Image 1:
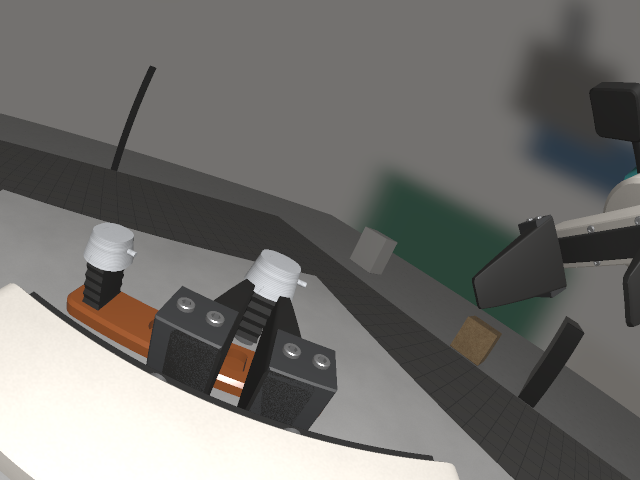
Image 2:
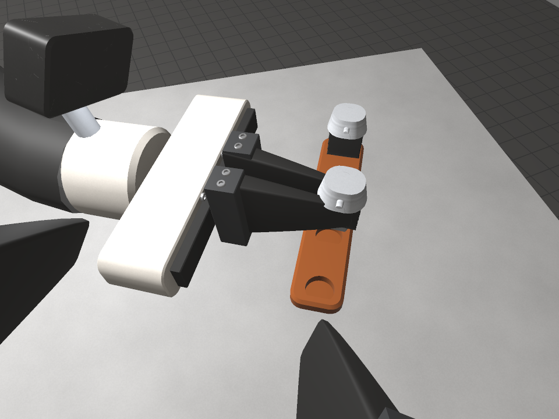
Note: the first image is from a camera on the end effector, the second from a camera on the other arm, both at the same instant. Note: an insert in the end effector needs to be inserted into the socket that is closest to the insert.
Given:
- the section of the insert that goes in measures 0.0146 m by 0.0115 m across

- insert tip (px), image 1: (245, 336)
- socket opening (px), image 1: (235, 359)
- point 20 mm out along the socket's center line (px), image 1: (249, 327)
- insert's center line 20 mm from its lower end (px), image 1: (261, 301)
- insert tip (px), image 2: (336, 224)
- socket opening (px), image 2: (329, 235)
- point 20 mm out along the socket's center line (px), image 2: (331, 215)
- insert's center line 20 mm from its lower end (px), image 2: (340, 204)
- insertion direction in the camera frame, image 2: [0.01, 0.61, 0.79]
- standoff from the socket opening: 13.1 mm
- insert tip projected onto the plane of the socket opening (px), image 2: (334, 236)
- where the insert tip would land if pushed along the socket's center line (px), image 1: (237, 356)
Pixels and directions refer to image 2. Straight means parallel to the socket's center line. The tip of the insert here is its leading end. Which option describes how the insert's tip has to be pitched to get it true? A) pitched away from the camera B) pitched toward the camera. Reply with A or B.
B
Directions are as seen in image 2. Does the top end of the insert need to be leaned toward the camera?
No
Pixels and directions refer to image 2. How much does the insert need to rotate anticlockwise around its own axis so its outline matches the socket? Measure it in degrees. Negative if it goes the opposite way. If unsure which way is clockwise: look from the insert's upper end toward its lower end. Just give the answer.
3
